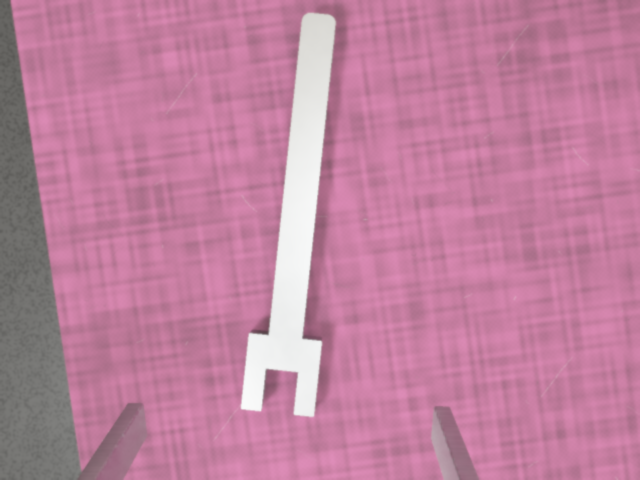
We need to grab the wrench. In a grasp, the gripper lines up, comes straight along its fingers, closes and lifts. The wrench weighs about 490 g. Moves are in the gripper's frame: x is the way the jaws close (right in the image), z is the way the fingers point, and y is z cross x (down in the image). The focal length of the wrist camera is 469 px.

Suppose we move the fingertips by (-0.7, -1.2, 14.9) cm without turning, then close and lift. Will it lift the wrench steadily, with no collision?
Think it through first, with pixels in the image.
Open fingertips: (228, 232) and (364, 233)
Their height above the table: 2.1 cm
Way in: clear.
Between the pads: nothing. They close 0.9 cm short of it.
Answer: No.

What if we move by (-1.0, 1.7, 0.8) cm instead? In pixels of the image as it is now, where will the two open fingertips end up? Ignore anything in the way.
(128, 449) and (387, 453)

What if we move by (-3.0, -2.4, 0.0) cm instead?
(23, 336) and (321, 339)

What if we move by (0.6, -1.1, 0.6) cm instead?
(171, 369) and (450, 371)
